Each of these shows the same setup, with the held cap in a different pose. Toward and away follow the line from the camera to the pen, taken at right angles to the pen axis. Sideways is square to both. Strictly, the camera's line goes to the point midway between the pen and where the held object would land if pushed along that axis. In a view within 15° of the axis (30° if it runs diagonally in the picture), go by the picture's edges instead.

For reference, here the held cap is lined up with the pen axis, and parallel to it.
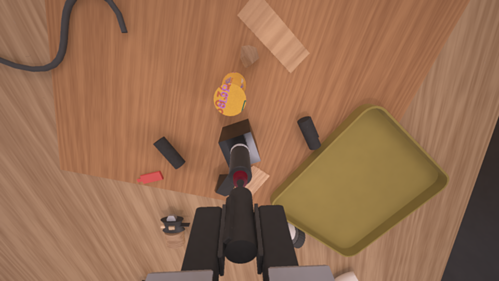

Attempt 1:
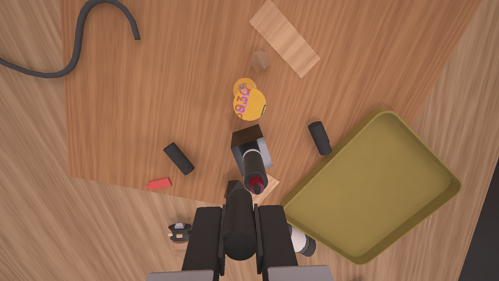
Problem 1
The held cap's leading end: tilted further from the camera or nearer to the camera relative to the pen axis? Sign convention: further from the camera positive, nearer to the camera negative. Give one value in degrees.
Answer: 5.4
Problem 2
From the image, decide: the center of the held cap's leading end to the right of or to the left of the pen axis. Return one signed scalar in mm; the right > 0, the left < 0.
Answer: -11
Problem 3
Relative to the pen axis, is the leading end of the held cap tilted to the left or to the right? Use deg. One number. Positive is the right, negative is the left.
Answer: 0.1
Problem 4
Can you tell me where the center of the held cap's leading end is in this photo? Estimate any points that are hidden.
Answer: [240, 198]
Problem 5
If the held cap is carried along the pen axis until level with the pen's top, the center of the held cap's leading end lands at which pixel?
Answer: [240, 193]
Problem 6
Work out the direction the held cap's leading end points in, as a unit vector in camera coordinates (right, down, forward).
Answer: [-0.04, -0.25, 0.97]

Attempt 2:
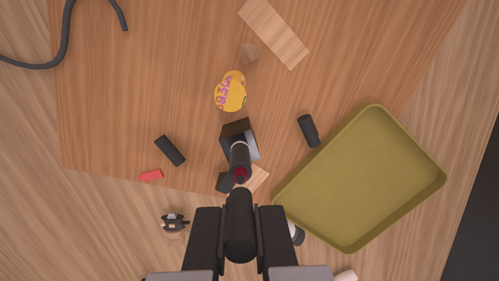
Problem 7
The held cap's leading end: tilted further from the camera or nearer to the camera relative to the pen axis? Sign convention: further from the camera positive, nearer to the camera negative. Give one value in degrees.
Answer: 0.0
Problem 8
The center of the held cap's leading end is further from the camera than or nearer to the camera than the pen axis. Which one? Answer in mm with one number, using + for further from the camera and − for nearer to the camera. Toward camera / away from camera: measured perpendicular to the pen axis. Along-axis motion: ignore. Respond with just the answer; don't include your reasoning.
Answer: 2
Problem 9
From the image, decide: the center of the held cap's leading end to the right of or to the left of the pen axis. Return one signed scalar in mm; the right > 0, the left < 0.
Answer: 0
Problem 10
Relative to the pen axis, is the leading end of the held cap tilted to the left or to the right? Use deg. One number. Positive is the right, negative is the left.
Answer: 0.0
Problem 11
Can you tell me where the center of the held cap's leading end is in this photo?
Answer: [240, 196]
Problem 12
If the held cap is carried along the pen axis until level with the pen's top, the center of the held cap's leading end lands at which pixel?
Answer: [240, 185]
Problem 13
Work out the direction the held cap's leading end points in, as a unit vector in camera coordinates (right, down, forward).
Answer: [-0.05, -0.37, 0.93]

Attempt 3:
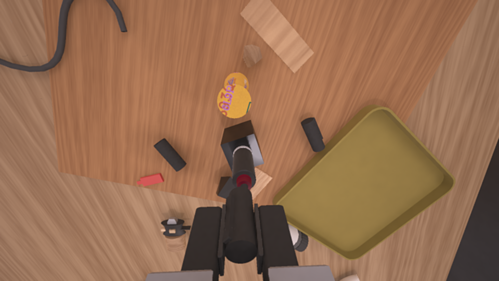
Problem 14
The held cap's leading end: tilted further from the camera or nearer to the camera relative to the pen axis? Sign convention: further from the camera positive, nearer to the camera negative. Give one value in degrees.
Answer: 0.0
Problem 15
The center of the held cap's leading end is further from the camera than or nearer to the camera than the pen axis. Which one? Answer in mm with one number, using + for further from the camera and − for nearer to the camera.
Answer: 0
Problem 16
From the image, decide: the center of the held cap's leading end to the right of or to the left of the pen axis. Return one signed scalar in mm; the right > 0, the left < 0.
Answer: -3
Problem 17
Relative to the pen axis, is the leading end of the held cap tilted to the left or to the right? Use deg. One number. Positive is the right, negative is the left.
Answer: 0.0
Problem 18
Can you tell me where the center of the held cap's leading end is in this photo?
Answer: [240, 196]
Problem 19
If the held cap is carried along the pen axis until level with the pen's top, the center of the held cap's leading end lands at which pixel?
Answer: [240, 191]
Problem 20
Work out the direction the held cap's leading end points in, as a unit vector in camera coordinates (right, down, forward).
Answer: [-0.05, -0.37, 0.93]

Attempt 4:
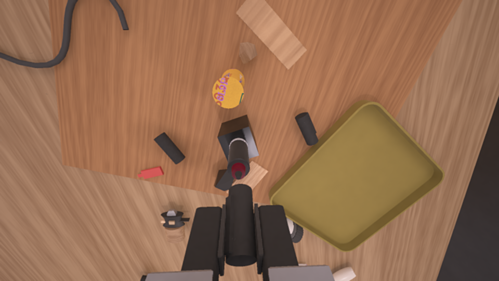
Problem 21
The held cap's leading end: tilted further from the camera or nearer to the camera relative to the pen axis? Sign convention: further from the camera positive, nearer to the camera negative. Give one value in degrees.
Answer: -17.7
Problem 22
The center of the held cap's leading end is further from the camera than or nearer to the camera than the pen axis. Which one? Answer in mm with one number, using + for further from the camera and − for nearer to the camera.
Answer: -1
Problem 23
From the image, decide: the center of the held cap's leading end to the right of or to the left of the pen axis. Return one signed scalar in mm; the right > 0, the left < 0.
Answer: 1
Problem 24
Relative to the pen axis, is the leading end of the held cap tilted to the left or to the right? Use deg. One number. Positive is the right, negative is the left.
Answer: -0.2
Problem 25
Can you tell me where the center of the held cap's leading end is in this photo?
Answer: [240, 190]
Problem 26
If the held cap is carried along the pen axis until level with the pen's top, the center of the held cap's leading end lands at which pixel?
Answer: [240, 176]
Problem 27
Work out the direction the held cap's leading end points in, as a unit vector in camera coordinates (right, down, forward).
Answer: [-0.05, -0.63, 0.77]

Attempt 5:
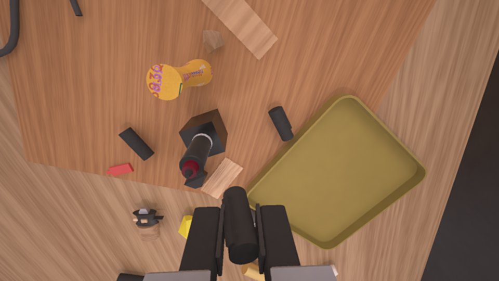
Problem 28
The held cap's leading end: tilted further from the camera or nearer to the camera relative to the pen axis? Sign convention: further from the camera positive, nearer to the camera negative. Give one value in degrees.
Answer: -0.5
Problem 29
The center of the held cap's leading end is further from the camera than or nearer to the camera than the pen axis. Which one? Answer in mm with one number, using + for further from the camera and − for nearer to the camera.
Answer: 0
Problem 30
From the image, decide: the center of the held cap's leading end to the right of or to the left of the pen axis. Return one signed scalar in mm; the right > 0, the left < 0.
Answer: 32
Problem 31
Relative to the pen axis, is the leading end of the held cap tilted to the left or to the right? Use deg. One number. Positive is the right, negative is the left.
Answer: -8.5
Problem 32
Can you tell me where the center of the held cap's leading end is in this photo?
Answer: [234, 195]
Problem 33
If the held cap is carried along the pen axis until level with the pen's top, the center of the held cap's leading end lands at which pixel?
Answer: [235, 186]
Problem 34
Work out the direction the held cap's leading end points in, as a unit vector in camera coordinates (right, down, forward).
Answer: [-0.19, -0.43, 0.88]

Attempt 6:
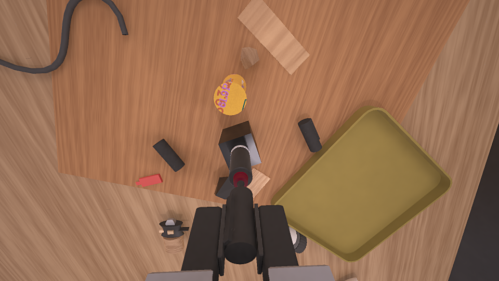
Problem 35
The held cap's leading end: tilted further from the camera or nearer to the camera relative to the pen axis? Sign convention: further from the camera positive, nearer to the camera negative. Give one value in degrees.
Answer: -3.5
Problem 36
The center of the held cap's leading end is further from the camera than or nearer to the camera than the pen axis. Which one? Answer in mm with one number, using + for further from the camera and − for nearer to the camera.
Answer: 1
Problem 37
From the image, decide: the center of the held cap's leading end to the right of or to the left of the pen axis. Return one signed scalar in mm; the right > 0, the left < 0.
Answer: 0
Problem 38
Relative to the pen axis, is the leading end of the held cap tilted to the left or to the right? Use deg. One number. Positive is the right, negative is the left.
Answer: 1.2
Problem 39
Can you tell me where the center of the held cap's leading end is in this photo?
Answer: [241, 195]
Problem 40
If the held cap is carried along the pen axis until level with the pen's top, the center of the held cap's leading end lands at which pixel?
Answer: [241, 188]
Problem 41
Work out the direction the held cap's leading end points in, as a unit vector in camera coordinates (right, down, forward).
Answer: [-0.03, -0.40, 0.92]

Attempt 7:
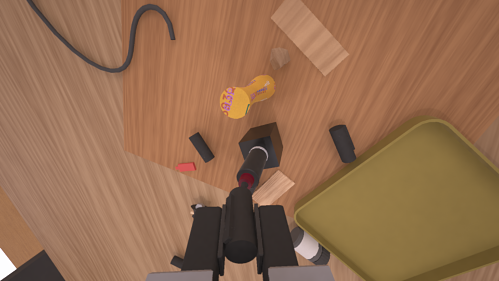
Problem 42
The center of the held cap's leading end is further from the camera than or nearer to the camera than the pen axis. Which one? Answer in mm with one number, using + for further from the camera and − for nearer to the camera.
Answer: -3
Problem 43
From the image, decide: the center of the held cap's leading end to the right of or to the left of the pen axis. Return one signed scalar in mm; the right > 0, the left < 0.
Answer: 1
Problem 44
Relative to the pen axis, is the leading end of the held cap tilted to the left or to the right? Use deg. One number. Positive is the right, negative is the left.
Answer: -15.9
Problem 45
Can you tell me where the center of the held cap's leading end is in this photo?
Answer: [240, 196]
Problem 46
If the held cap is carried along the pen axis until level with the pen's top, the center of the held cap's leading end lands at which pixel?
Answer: [244, 186]
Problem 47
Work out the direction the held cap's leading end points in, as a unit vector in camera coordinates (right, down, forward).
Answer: [-0.05, -0.37, 0.93]
